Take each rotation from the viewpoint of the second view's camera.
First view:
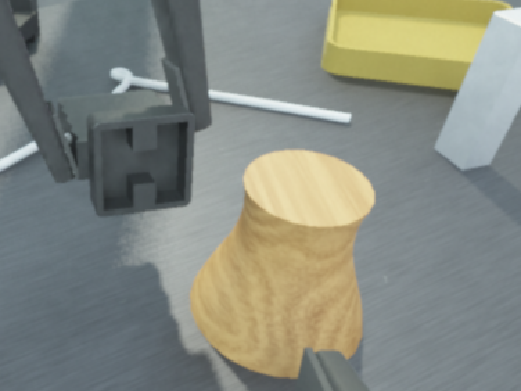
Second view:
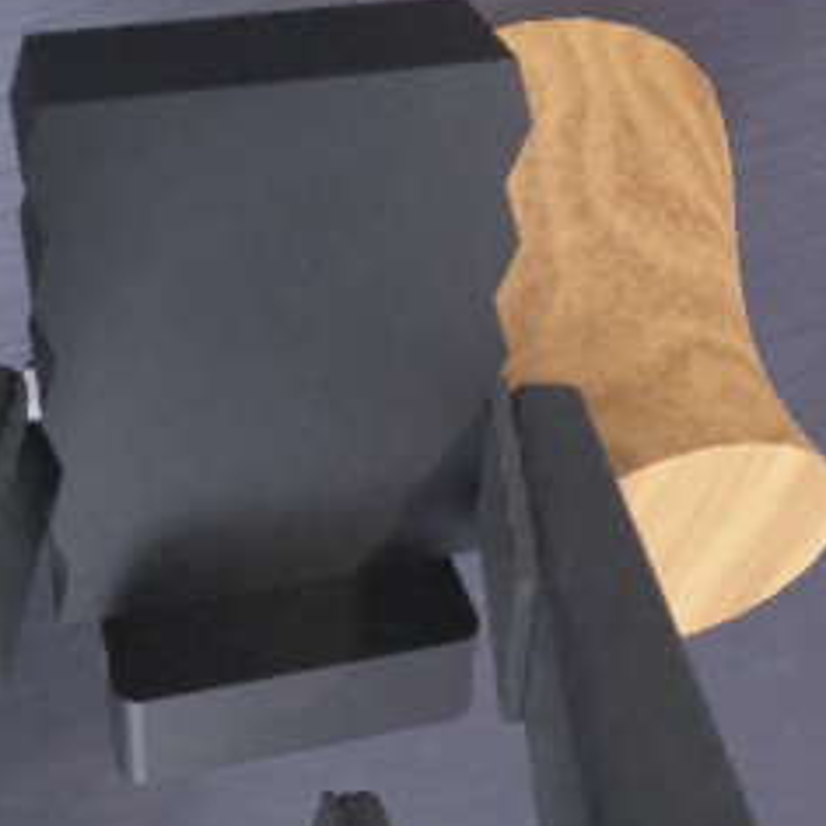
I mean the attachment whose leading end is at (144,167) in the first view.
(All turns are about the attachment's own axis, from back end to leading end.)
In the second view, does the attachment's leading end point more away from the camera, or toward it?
away
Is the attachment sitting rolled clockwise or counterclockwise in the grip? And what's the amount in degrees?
counterclockwise, 16°
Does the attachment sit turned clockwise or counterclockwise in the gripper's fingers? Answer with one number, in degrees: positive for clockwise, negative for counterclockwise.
-16
